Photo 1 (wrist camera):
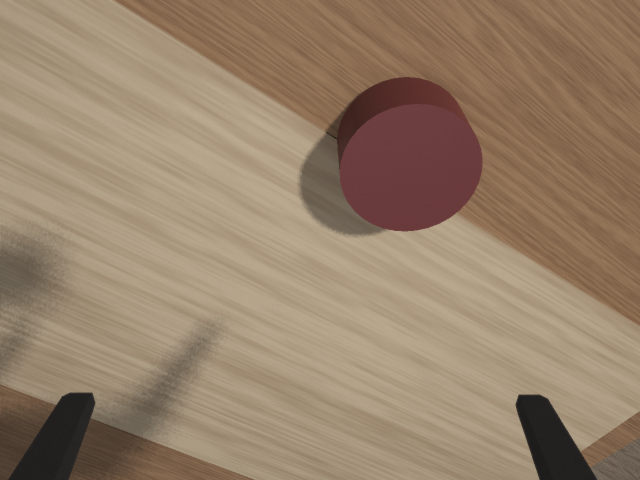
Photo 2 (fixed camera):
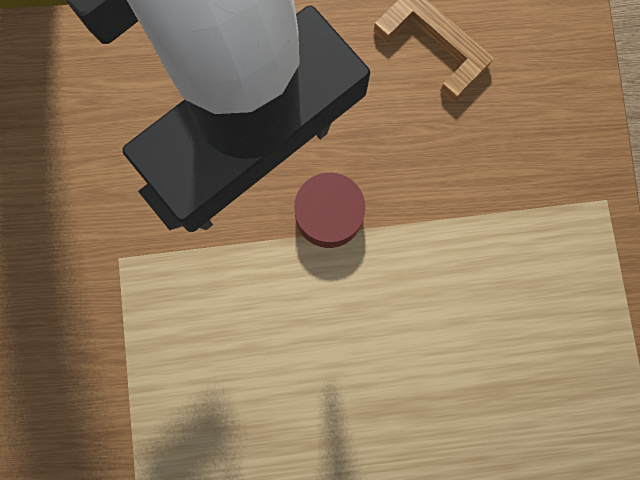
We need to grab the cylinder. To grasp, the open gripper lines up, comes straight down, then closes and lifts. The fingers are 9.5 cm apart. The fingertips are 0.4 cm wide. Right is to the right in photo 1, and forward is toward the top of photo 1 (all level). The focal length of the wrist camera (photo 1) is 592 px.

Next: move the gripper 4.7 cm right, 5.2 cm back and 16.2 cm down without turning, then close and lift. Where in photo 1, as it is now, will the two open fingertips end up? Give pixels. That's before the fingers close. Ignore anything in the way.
(309, 213) and (498, 215)

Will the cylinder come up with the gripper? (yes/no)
no
